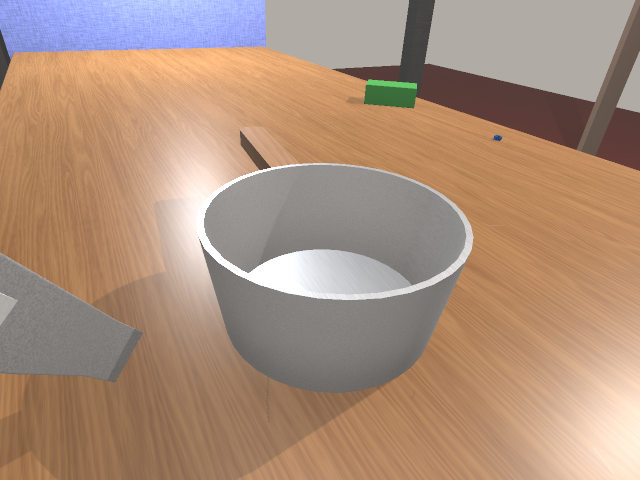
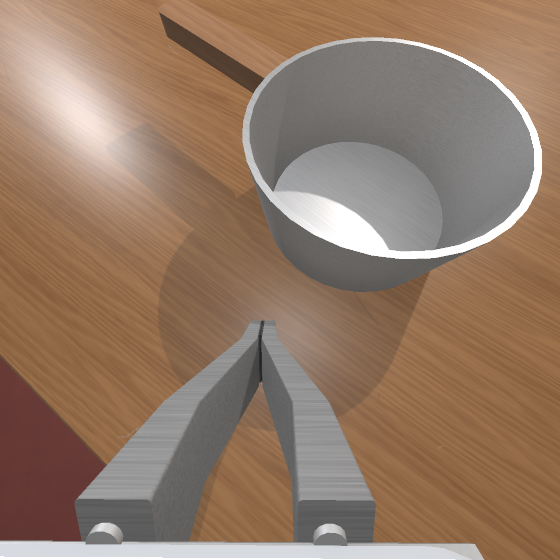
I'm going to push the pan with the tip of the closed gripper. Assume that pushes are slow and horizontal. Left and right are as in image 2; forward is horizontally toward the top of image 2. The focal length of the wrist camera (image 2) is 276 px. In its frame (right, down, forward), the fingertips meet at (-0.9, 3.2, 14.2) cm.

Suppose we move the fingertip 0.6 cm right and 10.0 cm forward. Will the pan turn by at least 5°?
Yes
